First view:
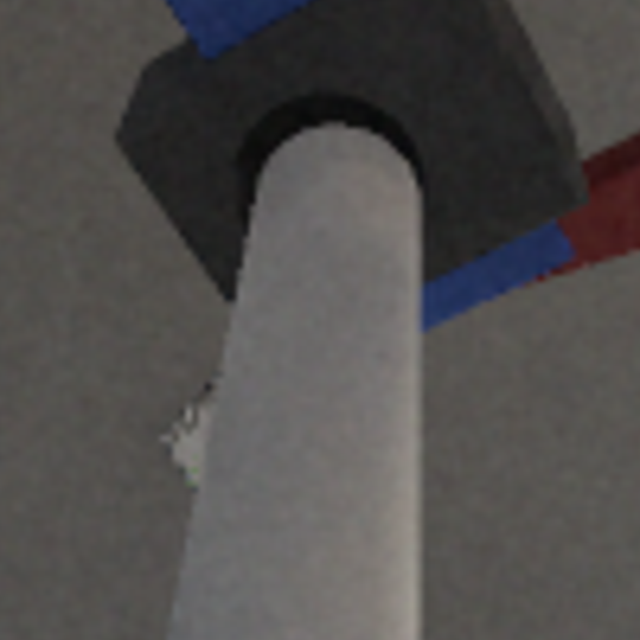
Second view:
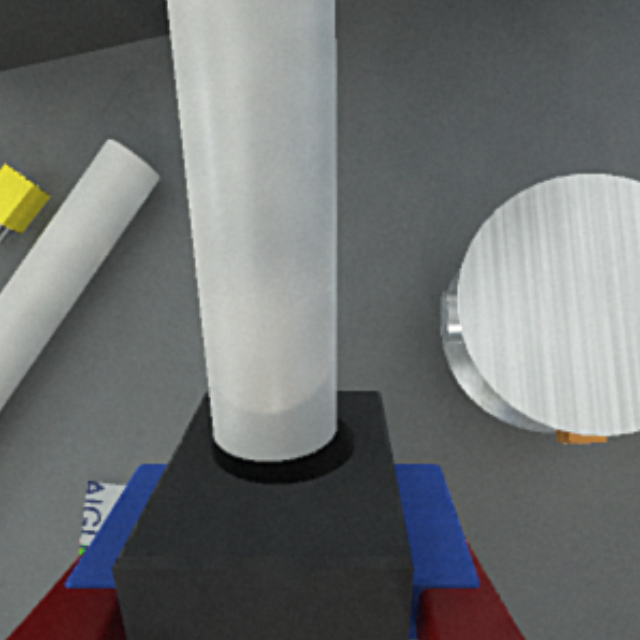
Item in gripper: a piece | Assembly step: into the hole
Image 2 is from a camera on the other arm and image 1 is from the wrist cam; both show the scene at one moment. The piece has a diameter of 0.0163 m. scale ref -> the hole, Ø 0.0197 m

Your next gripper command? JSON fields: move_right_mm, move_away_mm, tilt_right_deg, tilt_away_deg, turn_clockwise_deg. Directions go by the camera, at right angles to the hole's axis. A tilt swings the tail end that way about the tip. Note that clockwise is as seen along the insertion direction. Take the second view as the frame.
{"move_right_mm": 1.1, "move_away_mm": 0.5, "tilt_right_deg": 0, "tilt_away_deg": 0, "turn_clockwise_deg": 0}
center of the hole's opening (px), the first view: (328, 186)
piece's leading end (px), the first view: (337, 203)
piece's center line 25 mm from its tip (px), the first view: (325, 324)
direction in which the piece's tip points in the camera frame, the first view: [0.02, -0.59, 0.81]
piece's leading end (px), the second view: (275, 426)
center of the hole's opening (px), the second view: (284, 441)
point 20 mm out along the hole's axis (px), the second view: (278, 299)
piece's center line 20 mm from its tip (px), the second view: (267, 280)
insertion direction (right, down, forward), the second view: [0.00, 0.92, 0.38]
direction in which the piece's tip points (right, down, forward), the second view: [0.00, 0.92, 0.38]
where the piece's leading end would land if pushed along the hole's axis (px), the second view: (276, 443)
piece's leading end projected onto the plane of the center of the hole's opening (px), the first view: (339, 192)
